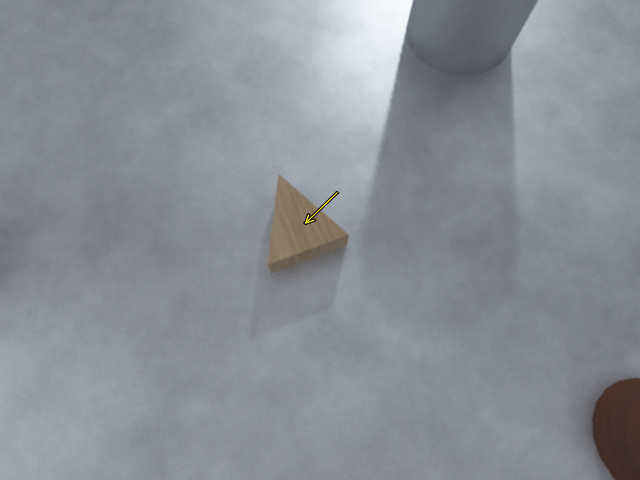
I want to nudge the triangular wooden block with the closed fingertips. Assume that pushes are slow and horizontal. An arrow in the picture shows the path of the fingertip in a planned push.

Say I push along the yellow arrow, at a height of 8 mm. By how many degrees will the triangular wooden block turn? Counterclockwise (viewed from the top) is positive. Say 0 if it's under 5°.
0
